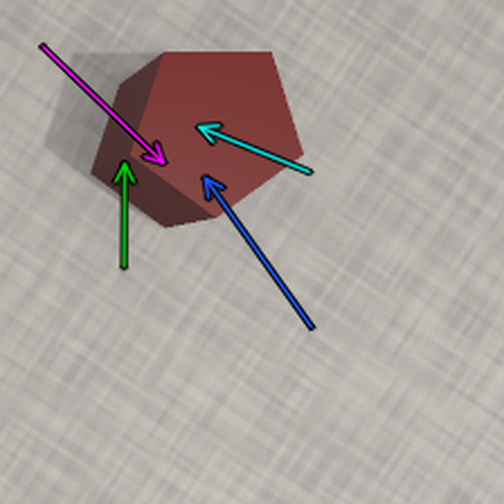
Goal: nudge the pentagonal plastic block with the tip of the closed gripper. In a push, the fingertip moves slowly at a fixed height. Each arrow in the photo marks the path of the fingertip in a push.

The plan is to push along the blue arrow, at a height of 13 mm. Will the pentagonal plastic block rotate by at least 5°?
No
